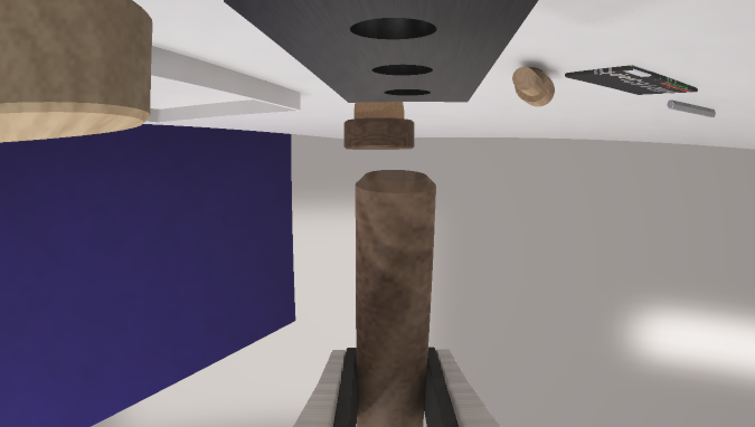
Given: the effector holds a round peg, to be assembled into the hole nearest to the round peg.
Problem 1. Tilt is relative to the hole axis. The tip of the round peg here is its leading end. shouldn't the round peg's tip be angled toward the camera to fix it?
no
